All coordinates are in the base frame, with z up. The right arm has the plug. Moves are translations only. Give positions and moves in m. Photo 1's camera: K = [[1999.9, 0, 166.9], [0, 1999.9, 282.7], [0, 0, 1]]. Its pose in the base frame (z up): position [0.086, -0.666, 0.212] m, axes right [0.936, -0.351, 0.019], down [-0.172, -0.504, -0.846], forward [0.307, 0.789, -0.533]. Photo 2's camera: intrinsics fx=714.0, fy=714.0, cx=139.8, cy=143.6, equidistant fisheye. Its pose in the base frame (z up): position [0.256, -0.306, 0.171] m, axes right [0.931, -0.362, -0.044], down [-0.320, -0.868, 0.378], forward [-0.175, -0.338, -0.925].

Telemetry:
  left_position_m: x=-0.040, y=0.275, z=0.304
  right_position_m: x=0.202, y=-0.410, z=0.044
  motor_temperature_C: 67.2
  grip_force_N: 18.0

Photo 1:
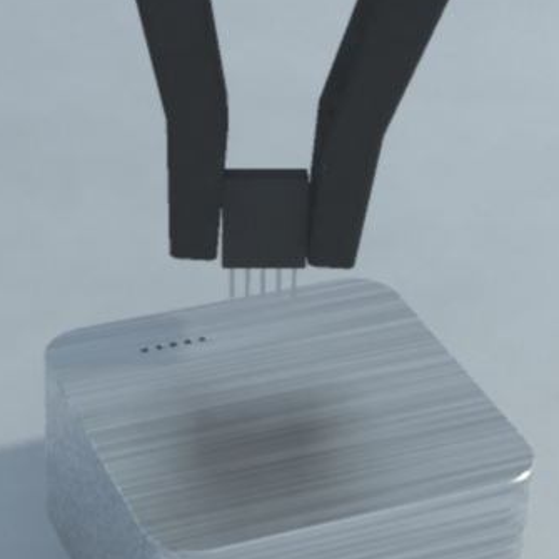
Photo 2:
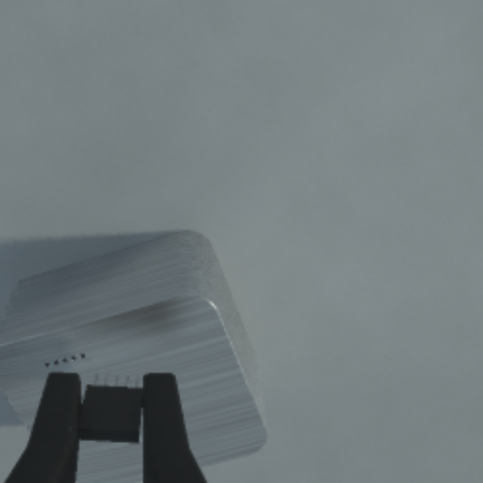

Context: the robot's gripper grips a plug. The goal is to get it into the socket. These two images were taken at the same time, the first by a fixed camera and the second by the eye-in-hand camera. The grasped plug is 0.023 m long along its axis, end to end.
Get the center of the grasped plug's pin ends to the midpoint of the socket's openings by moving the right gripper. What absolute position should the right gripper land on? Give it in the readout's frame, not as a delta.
x=0.188, y=-0.407, z=0.036
